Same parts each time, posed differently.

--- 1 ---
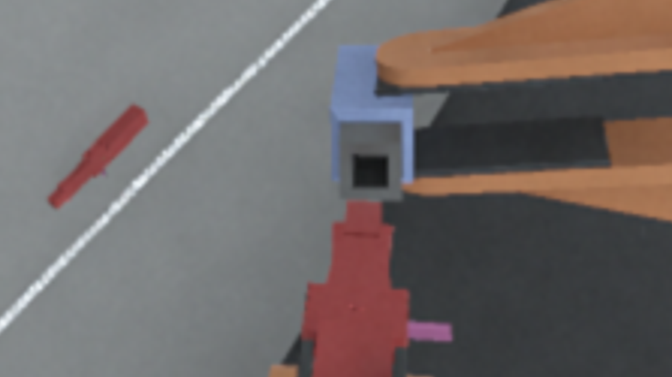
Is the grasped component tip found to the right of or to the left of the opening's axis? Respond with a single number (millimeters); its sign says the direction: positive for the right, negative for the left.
-0.5
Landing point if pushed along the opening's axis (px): [365, 178]

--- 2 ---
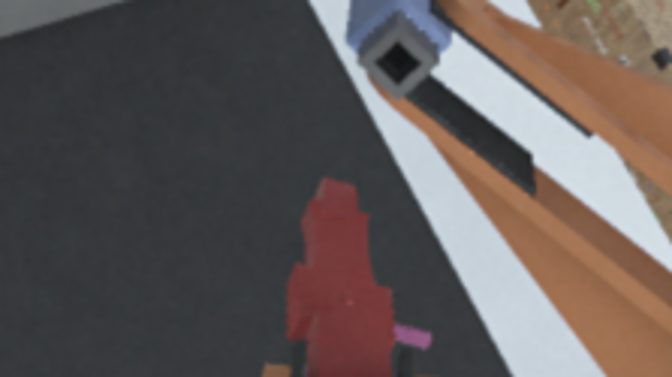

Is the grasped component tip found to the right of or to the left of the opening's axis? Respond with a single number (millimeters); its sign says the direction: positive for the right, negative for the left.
-7.4
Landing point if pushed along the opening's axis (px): [343, 106]

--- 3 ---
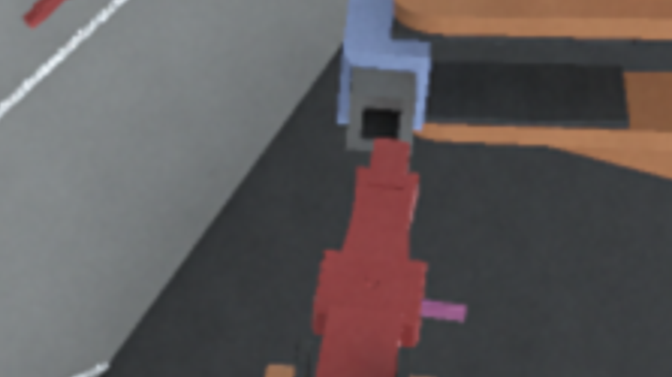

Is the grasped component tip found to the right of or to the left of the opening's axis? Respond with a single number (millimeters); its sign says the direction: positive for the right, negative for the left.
1.6
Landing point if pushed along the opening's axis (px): [393, 126]

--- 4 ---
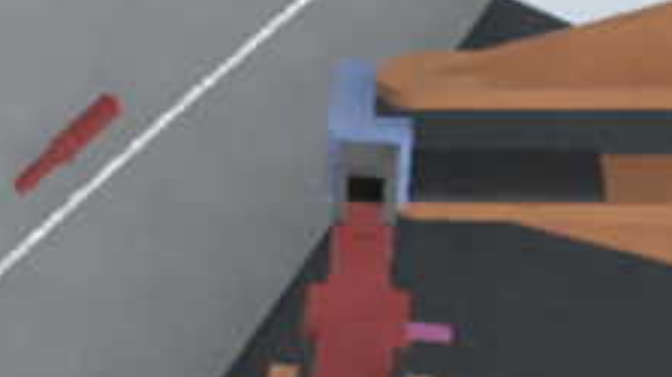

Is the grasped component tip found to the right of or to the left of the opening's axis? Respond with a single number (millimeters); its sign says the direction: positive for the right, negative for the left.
0.0
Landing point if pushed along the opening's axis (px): [365, 193]

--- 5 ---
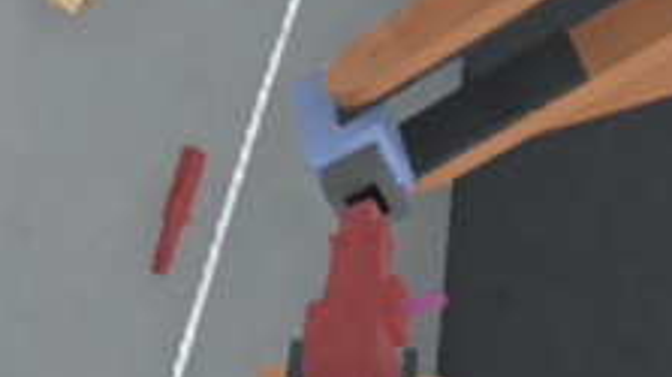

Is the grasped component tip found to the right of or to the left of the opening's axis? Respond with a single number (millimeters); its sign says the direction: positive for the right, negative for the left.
-0.7
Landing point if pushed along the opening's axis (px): [360, 200]

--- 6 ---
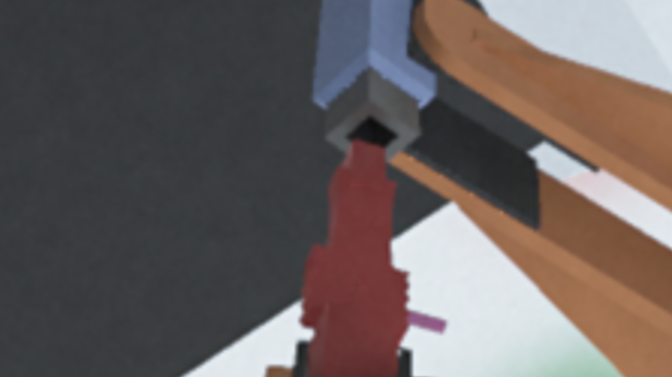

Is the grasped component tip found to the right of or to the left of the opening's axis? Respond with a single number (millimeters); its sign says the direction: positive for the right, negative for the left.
-0.9
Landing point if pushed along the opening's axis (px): [364, 143]

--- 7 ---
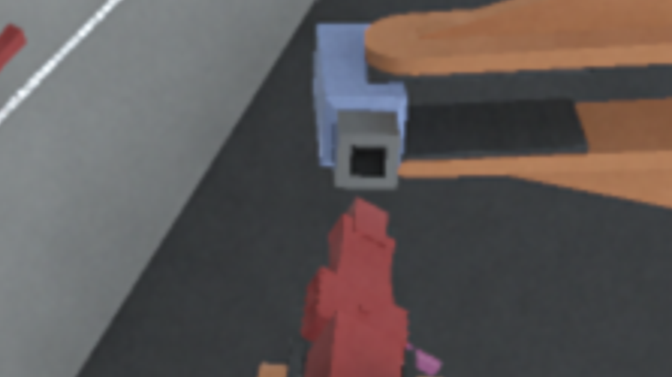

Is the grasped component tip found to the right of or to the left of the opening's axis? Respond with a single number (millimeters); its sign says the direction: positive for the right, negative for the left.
-1.7
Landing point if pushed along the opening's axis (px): [356, 163]

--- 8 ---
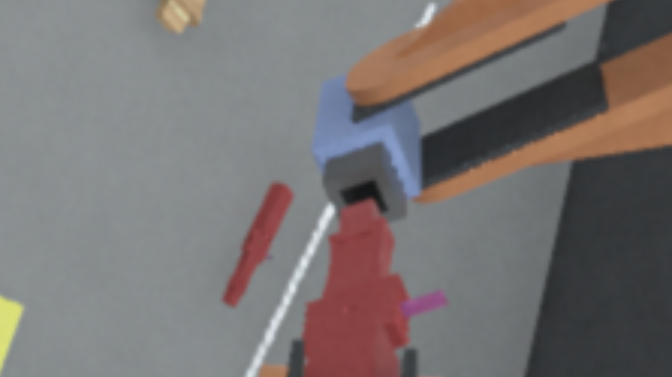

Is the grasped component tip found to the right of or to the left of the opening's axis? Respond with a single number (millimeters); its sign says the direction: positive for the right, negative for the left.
0.1
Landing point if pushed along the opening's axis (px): [364, 201]
